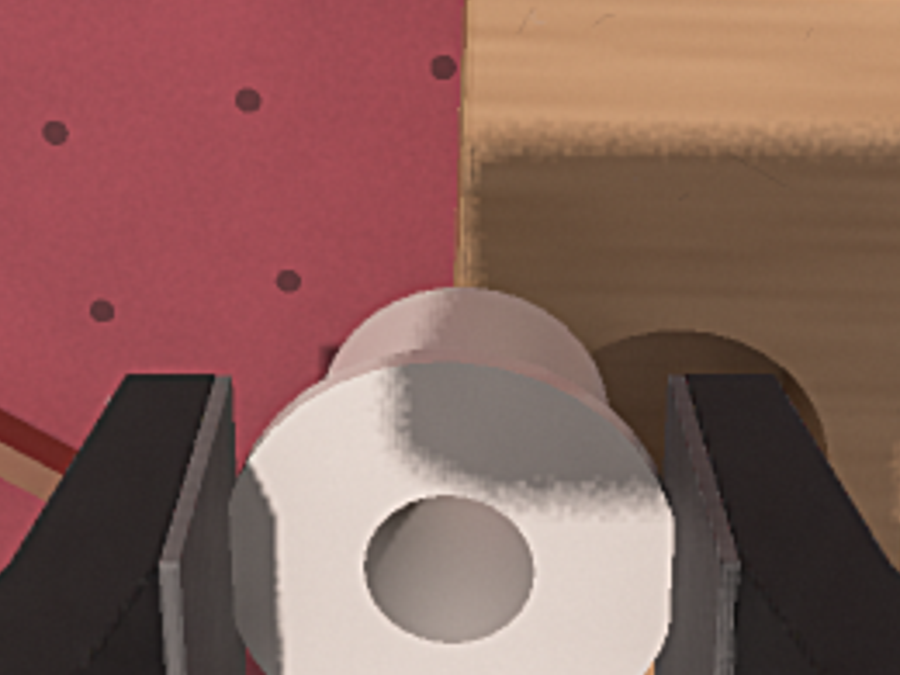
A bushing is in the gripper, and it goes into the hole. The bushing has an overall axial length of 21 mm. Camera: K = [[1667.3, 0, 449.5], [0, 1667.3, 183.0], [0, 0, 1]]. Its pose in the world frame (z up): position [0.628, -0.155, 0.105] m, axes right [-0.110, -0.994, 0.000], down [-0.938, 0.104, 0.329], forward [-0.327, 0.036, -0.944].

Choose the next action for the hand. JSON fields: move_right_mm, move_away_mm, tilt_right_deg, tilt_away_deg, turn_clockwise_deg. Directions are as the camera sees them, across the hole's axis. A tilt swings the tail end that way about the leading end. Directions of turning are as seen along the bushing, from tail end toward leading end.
{"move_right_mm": 15.6, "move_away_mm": 13.2, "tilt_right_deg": 3, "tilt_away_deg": 0, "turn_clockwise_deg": 0}

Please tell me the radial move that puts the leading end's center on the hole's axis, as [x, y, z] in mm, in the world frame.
[-12.5, -16.2, 0.0]

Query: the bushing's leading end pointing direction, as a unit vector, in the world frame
[0.00, -0.06, -1.00]

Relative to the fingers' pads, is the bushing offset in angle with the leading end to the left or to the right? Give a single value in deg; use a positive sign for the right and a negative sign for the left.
3

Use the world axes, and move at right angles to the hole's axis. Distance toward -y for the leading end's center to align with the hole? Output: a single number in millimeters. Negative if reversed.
16.2
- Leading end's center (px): (464, 420)
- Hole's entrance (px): (670, 474)
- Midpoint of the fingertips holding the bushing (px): (449, 534)
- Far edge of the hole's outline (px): (687, 607)
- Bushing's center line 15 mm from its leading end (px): (453, 524)
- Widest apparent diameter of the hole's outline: 315 px
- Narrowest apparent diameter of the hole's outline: 276 px
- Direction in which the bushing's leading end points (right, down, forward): [0.06, -0.33, 0.94]
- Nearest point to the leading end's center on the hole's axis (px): (688, 543)
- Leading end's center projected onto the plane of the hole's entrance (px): (463, 358)
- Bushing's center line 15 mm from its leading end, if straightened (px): (466, 523)
